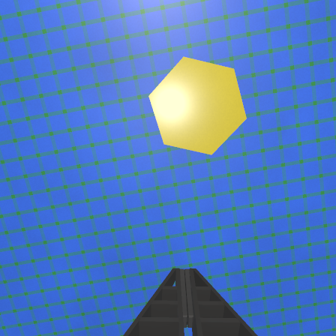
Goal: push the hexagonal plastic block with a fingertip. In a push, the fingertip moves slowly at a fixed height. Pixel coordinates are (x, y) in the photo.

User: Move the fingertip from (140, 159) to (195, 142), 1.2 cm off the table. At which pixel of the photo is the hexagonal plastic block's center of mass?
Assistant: (194, 106)

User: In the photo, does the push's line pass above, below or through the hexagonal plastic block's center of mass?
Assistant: Below it

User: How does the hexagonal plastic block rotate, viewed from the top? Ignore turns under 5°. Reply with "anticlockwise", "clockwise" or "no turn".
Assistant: anticlockwise
